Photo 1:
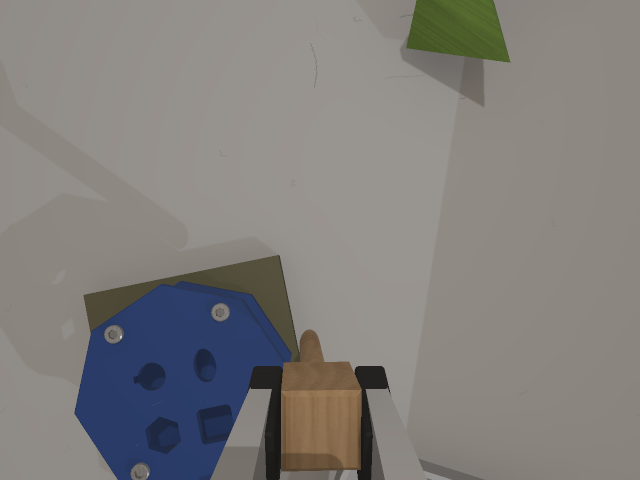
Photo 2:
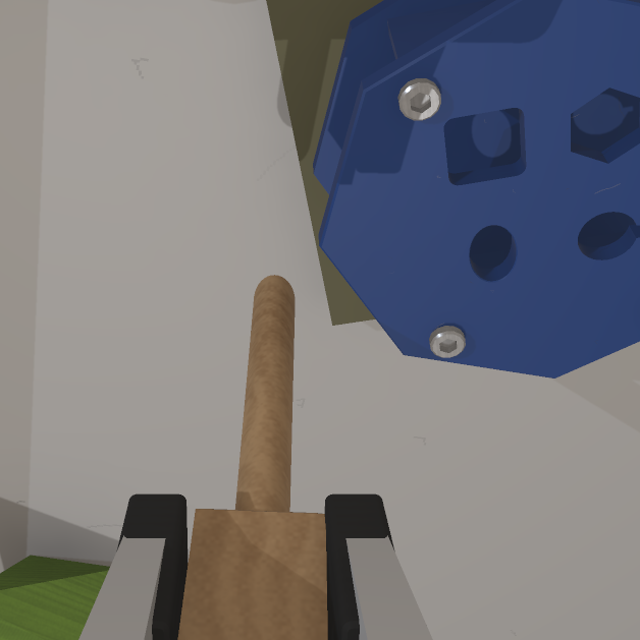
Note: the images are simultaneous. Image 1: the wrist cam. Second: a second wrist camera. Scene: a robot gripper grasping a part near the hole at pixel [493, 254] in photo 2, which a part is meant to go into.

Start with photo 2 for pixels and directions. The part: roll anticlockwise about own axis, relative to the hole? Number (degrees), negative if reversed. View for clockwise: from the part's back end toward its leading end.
-12
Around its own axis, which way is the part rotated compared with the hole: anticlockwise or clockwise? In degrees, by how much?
12° clockwise
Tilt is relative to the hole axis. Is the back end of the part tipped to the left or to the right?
left
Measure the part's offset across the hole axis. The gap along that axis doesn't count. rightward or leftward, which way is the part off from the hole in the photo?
leftward
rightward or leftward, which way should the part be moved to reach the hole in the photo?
rightward
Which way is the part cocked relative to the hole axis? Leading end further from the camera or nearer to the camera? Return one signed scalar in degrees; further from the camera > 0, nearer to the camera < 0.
3
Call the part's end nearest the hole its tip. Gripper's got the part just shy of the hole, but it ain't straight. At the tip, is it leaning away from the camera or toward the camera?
Away
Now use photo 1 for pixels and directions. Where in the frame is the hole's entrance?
[204, 365]
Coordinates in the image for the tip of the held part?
[309, 345]
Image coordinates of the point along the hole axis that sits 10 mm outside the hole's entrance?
[198, 371]
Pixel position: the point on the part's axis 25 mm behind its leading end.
[312, 362]
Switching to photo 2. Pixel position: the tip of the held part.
[274, 301]
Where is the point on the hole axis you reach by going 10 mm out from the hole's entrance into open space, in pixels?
[504, 288]
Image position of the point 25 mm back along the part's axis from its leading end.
[269, 393]
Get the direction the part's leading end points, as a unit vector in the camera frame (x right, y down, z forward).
[0.05, -0.54, 0.84]
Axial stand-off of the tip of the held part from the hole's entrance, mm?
3.8 mm
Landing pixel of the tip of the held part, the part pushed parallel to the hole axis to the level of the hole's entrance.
[274, 288]
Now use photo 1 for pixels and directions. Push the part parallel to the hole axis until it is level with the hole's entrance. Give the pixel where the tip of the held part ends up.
[309, 343]
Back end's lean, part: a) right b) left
a
